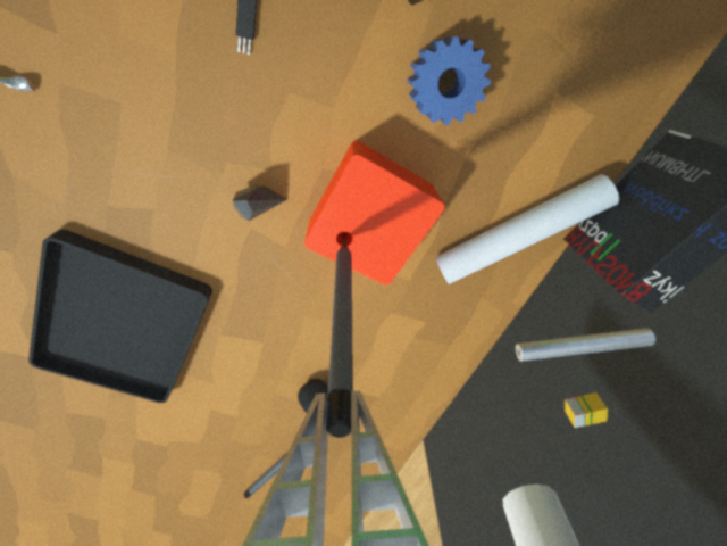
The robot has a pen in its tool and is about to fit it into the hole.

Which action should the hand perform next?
It's lined up and straight, so push it straight in.
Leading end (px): [344, 238]
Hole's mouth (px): [344, 239]
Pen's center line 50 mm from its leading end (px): [343, 284]
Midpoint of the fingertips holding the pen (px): [339, 402]
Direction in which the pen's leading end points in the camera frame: [-0.03, -0.53, 0.85]
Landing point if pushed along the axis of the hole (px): [344, 238]
